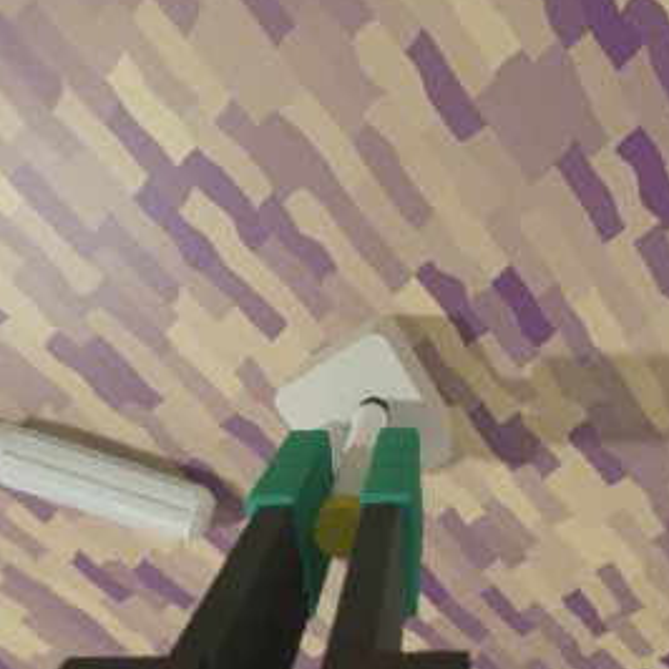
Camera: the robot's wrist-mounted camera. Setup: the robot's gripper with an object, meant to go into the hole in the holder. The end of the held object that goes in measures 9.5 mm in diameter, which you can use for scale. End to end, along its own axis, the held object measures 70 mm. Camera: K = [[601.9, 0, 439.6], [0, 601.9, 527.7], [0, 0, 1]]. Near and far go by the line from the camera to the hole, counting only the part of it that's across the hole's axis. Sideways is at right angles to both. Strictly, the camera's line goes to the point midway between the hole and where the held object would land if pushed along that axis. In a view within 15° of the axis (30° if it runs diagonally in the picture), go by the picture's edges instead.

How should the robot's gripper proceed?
It's lined up and straight, so push it straight in.
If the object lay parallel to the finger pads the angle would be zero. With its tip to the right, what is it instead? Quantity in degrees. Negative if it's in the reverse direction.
-2
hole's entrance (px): [374, 412]
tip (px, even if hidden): [371, 418]
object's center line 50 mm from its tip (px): [354, 489]
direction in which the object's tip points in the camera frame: [-0.02, -0.48, 0.88]
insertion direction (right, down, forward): [0.01, -0.48, 0.88]
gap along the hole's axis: 4.9 mm
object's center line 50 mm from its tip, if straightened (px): [348, 489]
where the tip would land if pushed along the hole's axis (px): [373, 412]
